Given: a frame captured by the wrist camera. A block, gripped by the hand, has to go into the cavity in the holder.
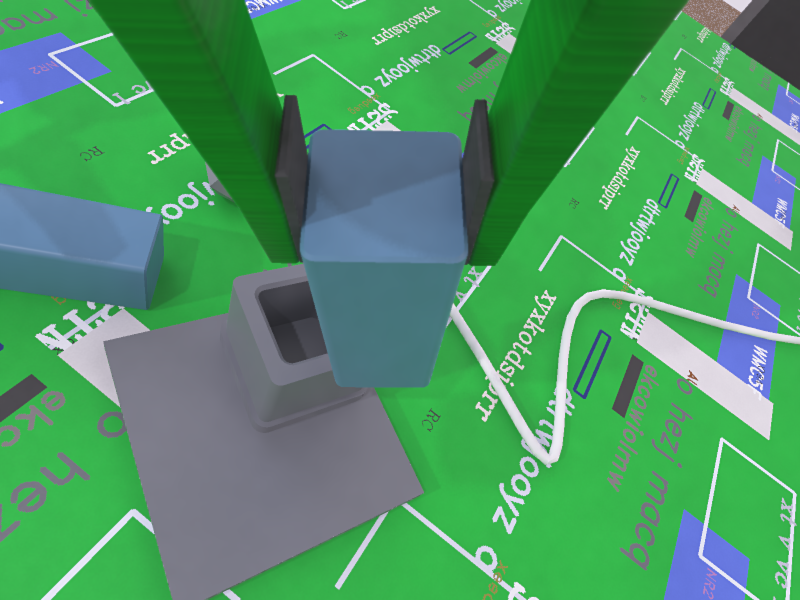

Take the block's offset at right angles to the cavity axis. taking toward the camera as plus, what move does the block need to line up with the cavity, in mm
-10.0 mm
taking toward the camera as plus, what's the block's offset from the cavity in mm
+10.0 mm
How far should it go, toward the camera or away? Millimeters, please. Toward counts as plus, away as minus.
-10.0 mm
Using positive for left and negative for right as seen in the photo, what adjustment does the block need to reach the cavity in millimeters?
+25.6 mm
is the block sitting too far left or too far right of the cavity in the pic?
too far right
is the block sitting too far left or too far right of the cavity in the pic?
too far right
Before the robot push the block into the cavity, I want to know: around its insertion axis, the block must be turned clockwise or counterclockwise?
Counterclockwise
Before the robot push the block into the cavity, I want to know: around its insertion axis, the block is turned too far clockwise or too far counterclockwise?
Too far clockwise
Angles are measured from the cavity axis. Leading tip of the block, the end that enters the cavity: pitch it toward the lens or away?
Toward the lens
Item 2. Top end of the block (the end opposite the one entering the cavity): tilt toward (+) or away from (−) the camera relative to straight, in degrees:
15°
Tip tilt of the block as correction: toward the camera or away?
As correction, the tip should be tilted 15° toward the camera.
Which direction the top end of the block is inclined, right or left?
It is inclined to the left.
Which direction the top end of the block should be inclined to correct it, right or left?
It should be inclined to the right.
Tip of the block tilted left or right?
Right
